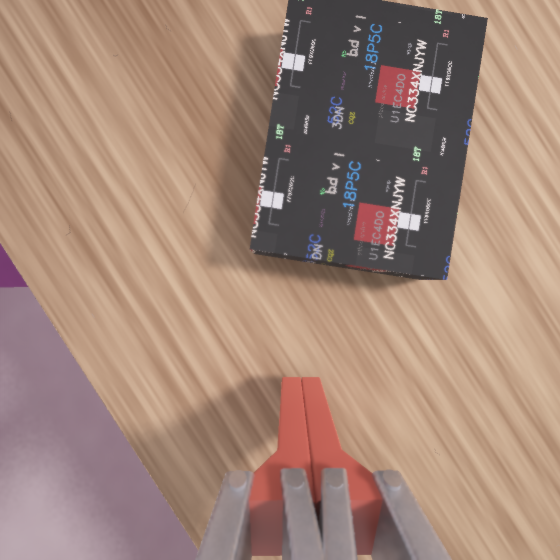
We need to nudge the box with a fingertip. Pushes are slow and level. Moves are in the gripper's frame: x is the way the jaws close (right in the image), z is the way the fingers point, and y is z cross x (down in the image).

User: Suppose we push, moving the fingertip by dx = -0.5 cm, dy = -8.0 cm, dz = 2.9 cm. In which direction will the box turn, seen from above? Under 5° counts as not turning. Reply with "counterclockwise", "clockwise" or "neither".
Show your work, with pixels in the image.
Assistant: The push goes from (300, 399) to (289, 200).
In the image, it goes mostly up.
The center of mass is at (361, 145).
The push's line passes left of the center of mass.
Pushing up, left of the center of mass, turns it clockwise.
Answer: clockwise
